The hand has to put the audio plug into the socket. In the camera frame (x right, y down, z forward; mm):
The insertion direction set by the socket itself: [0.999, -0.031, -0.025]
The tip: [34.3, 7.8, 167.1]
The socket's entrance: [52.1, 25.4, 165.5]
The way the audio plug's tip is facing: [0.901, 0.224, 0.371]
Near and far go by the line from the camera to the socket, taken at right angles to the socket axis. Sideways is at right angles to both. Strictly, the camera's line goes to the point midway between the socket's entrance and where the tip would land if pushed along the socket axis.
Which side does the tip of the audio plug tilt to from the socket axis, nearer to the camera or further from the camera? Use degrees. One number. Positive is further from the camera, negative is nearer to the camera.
25
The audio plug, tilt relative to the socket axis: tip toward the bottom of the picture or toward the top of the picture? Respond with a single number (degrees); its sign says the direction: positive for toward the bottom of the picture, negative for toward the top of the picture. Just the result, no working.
12
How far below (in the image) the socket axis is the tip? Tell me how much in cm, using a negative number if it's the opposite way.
-1.8
